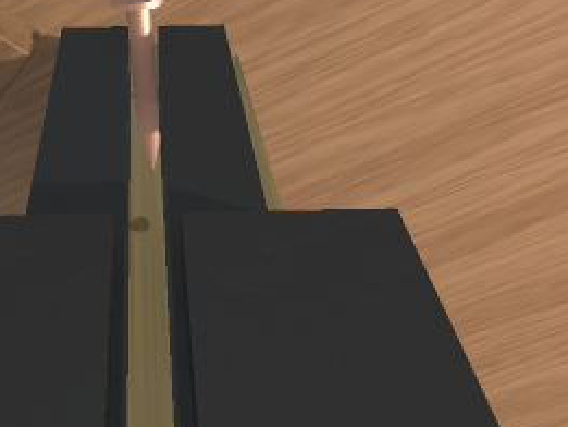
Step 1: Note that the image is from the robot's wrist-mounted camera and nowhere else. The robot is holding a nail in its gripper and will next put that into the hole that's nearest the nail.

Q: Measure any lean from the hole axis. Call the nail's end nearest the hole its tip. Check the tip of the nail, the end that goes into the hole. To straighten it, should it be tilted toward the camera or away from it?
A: Away from it
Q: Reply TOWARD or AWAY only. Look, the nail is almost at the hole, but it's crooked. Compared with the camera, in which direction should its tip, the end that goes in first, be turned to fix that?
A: AWAY
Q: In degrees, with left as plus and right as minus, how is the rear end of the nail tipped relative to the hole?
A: +16.1°
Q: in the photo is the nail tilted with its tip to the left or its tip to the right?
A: right
